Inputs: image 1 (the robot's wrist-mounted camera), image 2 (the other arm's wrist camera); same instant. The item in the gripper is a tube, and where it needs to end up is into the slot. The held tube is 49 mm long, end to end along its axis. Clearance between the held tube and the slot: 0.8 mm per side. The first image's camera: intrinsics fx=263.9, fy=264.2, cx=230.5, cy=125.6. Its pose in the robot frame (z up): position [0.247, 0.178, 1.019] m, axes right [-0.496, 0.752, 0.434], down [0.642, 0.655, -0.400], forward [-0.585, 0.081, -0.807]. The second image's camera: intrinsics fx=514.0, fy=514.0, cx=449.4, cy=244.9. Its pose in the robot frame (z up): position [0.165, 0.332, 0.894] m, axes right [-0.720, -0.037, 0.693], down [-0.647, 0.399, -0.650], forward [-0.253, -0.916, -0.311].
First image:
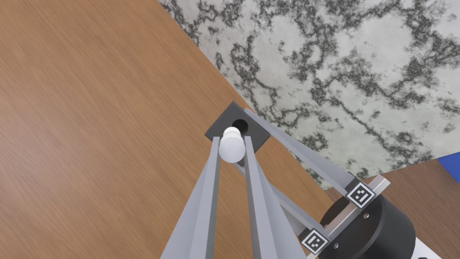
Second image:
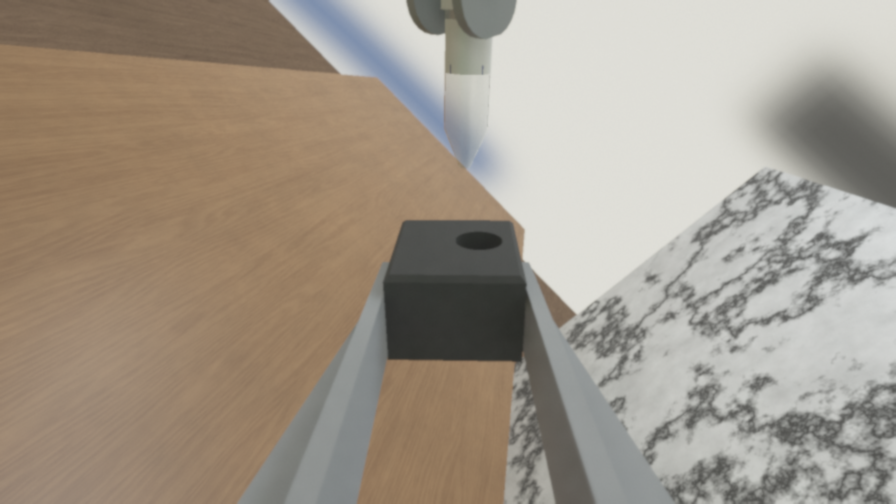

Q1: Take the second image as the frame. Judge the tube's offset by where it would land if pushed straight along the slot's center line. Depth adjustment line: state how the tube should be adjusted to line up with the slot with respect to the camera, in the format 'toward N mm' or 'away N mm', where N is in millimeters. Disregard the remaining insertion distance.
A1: toward 3.9 mm

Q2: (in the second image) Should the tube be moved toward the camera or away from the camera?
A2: toward the camera

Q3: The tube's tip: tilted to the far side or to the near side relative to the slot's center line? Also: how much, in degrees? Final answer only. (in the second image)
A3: 1° to the far side

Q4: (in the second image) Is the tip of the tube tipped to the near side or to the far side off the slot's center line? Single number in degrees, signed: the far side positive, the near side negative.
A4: +1

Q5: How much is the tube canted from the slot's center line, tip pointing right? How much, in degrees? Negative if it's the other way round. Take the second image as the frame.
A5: -2

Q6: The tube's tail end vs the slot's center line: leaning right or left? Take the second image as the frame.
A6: Right

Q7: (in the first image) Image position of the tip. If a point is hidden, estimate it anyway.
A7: (231, 132)

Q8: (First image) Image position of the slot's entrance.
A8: (240, 127)

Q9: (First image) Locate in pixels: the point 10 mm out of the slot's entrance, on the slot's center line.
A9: (240, 129)

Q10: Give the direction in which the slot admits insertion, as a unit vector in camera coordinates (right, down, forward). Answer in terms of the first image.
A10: [0.04, -0.16, 0.99]

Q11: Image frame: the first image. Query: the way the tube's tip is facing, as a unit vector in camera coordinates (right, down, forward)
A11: [0.00, -0.16, 0.99]

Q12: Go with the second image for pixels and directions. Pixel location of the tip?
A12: (464, 166)

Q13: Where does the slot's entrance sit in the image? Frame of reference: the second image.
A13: (478, 240)

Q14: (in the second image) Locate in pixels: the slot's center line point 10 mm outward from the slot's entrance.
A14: (479, 206)

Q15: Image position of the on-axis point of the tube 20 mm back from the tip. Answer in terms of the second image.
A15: (467, 89)

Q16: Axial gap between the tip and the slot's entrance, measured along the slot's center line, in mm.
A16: 19.8 mm

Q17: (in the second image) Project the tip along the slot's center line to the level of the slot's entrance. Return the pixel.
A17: (464, 234)

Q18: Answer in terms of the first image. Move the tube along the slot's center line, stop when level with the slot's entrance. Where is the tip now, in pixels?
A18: (232, 128)

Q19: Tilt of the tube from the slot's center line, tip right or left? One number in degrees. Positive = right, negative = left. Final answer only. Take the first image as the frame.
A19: -2

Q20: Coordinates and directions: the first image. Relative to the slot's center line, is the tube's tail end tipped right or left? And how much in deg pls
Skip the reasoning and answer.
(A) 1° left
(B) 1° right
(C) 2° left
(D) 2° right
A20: D
